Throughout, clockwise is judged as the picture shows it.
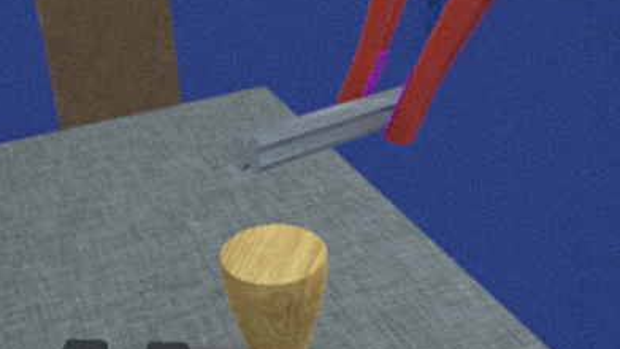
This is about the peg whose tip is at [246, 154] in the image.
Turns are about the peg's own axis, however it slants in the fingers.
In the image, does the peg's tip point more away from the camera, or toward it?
Toward

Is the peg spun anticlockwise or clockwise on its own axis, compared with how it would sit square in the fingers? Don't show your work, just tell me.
Clockwise

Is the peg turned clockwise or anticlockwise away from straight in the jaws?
Clockwise
